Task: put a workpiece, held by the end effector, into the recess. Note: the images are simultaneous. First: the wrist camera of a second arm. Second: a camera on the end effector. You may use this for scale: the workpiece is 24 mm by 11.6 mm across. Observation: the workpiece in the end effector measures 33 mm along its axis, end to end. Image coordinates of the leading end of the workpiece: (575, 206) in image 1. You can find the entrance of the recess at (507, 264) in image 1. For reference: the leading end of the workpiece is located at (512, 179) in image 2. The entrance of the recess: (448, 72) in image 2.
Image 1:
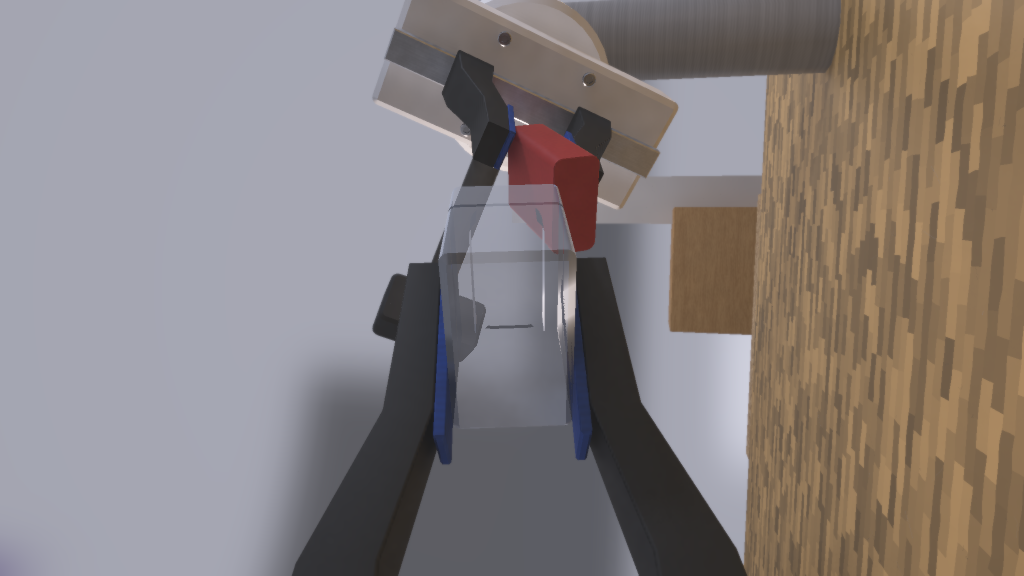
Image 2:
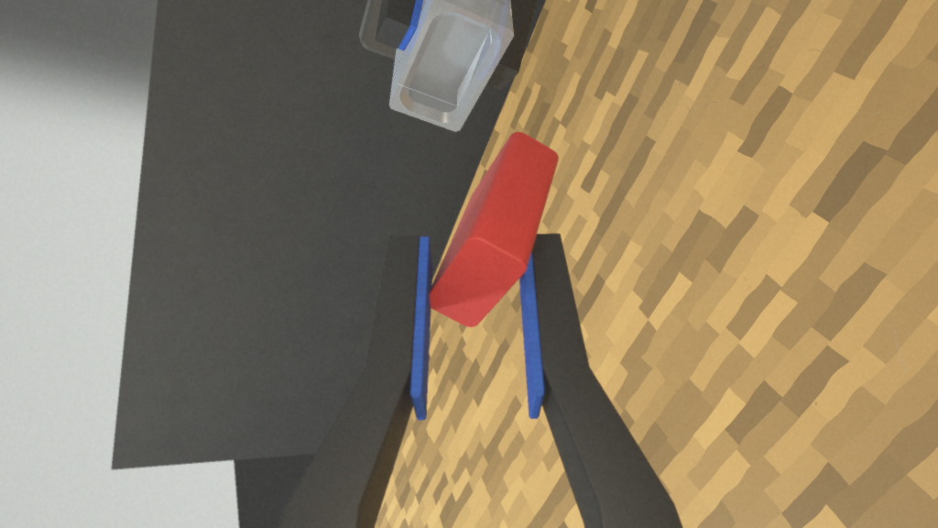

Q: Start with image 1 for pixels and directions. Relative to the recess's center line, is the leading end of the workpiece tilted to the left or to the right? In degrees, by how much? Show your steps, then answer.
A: Leading end at (575, 206)
30 mm back along its center line: (531, 170)
If it were straight, that would be at (563, 169)
The difference has a component of 32.1 px to the left
At about 3.59 px/mm, that's 32.1 / 3.59 = 8.9 mm
Its tail end leans asin(8.9 / 30) = 17° that way, so its leading end points to the right
Answer: 17 degrees right
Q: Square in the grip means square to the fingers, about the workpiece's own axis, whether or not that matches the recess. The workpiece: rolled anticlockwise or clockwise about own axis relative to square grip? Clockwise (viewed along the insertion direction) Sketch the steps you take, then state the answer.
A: Across its leading end, its midline runs from (573, 252) to (577, 157)
Square in the fingers, that would run from (553, 251) to (598, 160)
So it's rolled about 26° clockwise
Answer: Clockwise
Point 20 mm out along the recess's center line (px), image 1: (506, 225)
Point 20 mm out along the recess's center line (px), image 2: (446, 126)
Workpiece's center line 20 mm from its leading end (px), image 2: (490, 238)
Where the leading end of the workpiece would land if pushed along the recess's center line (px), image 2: (506, 97)
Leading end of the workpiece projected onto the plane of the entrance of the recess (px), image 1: (591, 258)
